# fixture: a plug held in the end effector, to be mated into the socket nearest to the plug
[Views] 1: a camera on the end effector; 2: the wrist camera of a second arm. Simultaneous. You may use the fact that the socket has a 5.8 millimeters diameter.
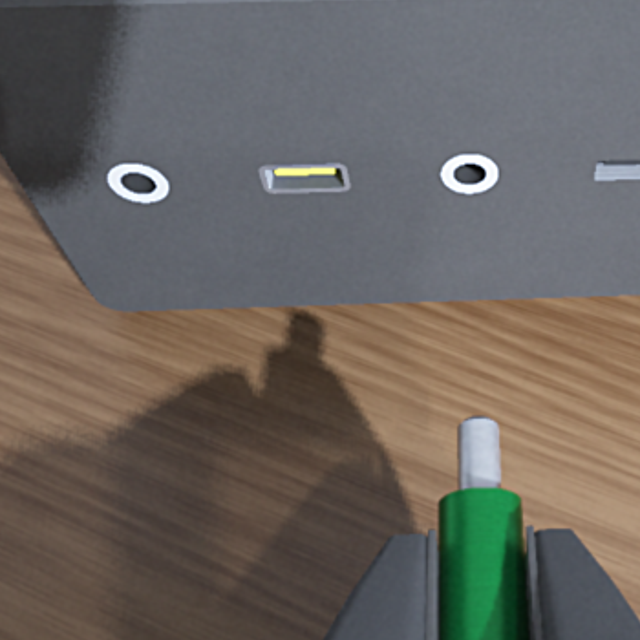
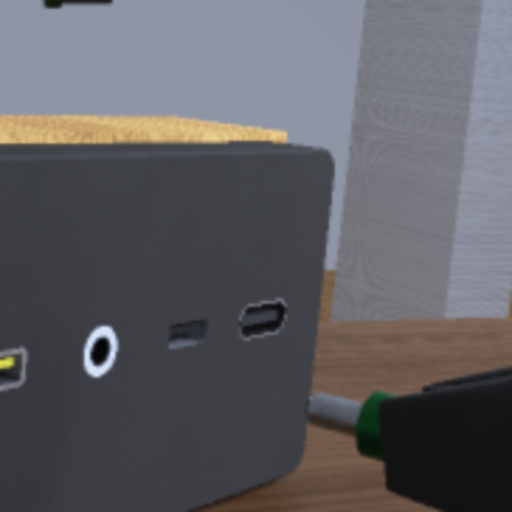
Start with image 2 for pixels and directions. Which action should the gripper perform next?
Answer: It's lined up and straight, so slide it straight in.

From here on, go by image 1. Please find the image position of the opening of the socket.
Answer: [469, 174]

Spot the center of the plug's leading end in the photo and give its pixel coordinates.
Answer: [477, 422]

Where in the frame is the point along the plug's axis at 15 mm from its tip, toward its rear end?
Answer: [481, 535]

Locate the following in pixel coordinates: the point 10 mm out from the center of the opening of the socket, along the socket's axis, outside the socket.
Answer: [471, 221]

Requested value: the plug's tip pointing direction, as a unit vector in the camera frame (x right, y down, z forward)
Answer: [-0.04, -0.78, 0.63]

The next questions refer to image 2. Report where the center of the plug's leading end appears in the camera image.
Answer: [311, 407]

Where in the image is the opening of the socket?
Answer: [100, 351]

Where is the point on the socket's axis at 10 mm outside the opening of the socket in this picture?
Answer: [143, 363]

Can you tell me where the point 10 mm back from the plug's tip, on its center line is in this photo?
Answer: [366, 422]

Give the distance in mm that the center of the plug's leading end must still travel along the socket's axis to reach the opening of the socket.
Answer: 44.5 mm

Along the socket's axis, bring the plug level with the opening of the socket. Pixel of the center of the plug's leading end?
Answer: [100, 351]

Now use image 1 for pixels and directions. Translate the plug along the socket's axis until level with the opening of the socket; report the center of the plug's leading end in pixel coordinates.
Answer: [470, 174]
